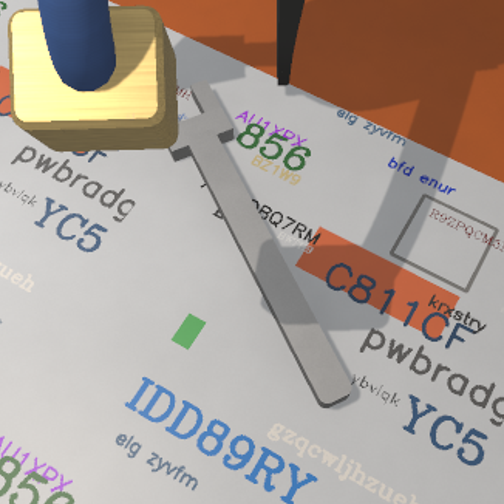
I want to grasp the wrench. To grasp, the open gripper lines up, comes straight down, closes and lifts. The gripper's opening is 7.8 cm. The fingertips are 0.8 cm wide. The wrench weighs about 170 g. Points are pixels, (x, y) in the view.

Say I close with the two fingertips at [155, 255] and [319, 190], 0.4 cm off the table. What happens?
It's held firmly, and lifts cleanly.
